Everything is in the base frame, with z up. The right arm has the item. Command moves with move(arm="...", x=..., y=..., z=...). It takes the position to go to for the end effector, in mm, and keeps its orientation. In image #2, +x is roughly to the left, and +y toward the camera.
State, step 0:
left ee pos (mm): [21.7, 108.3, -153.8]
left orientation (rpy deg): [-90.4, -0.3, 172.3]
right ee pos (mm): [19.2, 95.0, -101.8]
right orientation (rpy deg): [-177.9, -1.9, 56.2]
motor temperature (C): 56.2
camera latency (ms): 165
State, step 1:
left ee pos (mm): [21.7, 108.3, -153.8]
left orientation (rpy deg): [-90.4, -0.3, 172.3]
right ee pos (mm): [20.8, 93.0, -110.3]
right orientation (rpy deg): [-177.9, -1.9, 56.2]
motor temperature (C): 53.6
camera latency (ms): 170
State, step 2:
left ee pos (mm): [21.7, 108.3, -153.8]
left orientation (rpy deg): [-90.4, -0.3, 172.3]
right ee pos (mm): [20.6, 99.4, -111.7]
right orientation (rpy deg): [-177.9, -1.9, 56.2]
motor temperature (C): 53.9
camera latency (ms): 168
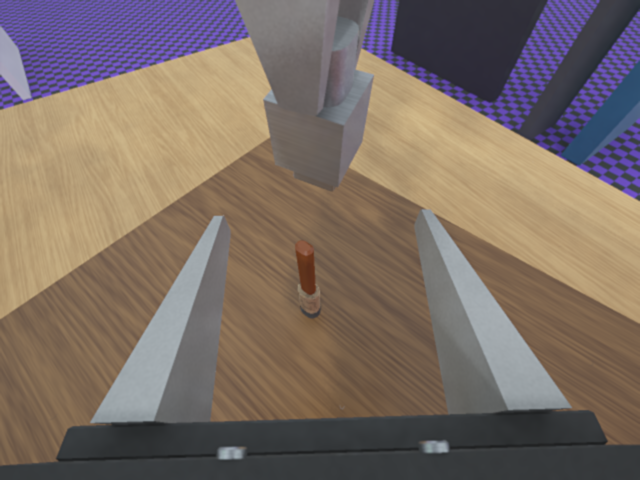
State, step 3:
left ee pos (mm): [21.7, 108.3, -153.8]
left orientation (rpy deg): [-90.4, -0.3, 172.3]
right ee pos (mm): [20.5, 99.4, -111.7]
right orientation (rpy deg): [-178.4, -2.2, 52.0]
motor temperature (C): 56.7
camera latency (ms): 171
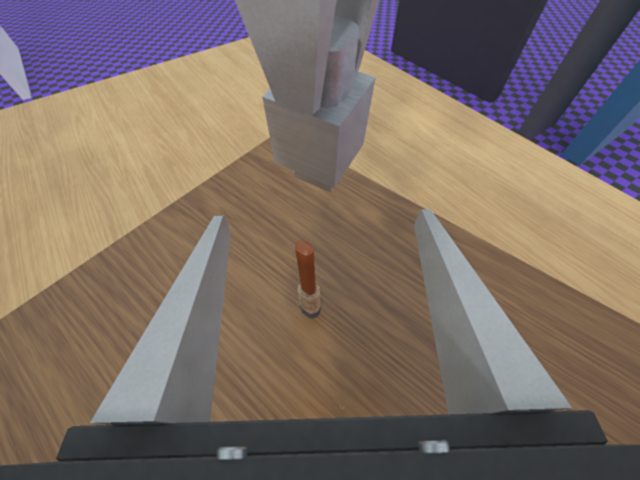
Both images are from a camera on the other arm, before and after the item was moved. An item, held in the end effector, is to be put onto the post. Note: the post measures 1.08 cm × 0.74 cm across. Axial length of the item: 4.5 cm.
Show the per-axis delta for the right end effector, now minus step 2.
[-0.1, 0.0, 0.0]

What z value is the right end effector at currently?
-111.7 mm

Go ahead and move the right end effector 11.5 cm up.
move(arm="right", x=20.5, y=99.4, z=3.3)
